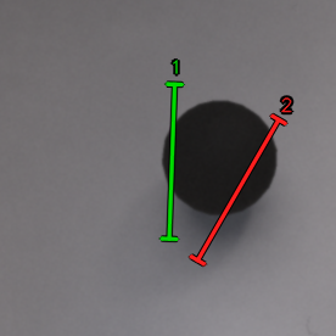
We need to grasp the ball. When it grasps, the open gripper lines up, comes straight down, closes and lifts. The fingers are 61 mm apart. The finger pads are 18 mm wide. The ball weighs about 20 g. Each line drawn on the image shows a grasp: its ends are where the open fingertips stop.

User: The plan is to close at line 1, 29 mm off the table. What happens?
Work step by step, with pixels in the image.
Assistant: Open fingertips: (174, 84) and (169, 238)
Way in: clear.
The fingers overlap it by 10 mm from their tips.
They meet a corner or a slope.
That's too steep for friction to hold.
Answer: It slips out of the fingers as they lift.
